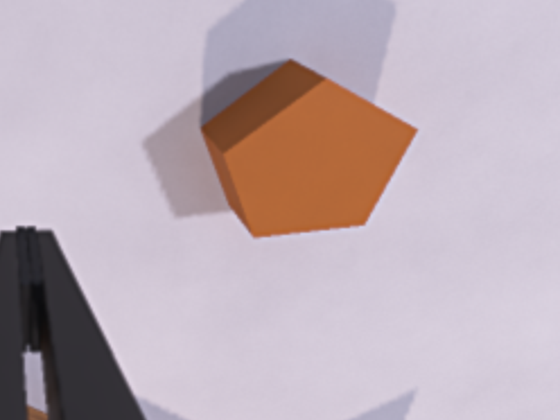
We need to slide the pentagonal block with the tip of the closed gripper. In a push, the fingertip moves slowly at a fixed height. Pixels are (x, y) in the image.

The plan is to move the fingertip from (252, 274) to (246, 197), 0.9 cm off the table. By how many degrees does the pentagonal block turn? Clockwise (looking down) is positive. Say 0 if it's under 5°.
24
